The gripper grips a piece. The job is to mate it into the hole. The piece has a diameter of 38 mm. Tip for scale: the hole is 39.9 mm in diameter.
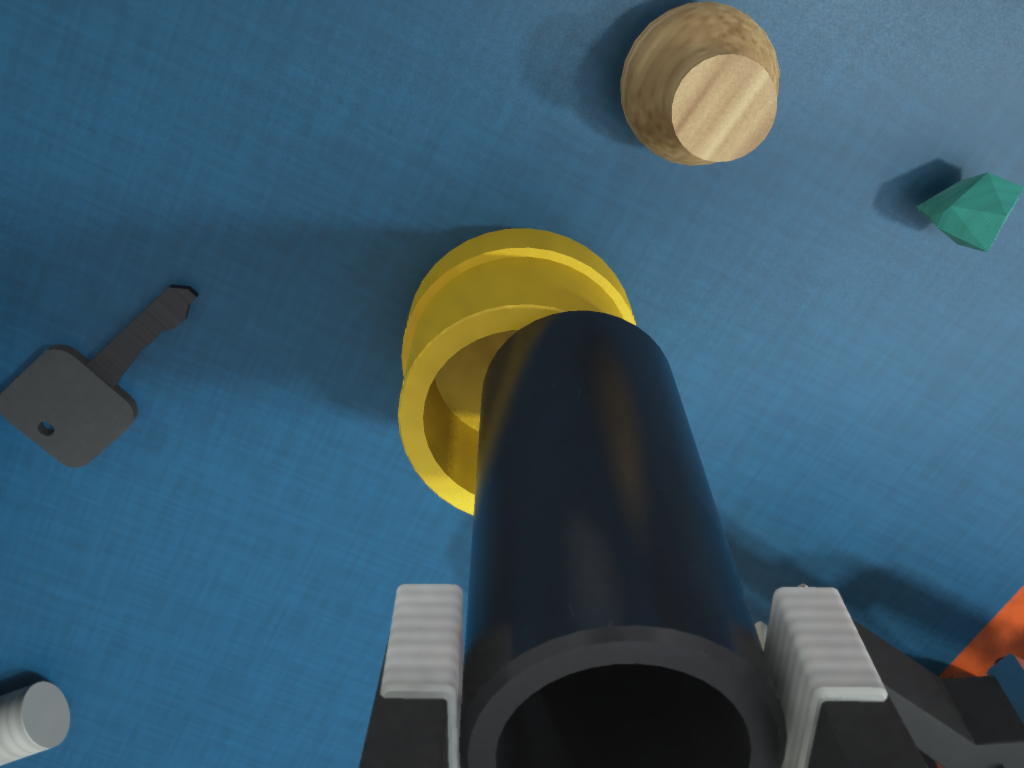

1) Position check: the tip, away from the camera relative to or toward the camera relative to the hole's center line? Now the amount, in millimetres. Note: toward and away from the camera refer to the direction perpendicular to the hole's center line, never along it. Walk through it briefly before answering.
Tip at [578, 399], hole at [523, 421]
Gap along the axis ≈ 0.4 mm
Pushed straight in, it lands at [578, 398]
Its miss has a component of 18.2 px toward the camera
Scale that way ≈ 4.45 px/mm
Offset = 18.2 / 4.45 = 4.1 mm
=> toward, 4.1 mm
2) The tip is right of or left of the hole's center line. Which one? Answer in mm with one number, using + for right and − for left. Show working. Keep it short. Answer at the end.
Tip at [578, 399], hole at [523, 421]
Gap along the axis ≈ 0.4 mm
Pushed straight in, it lands at [578, 398]
Its miss has a component of 56.6 px right
Scale that way ≈ 5.05 px/mm
Offset = 56.6 / 5.05 = 11.2 mm
=> 11.2
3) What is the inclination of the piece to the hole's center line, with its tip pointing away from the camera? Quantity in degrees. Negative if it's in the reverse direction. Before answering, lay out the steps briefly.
If it were straight, the piece would be seen about 28° from end-on
It's seen about 28° from end-on
Its tail end leans 28 - 28 = 0°
=> 0
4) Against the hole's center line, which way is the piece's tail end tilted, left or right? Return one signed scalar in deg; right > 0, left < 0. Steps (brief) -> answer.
Tip at [578, 399]
50 mm back along its center line: [597, 557]
If it were straight, that would be at [600, 553]
The difference has a component of 2.9 px left
At about 6.69 px/mm, that's 2.9 / 6.69 = 0.4 mm
Its tail end leans asin(0.4 / 50) = 0° that way
=> 0
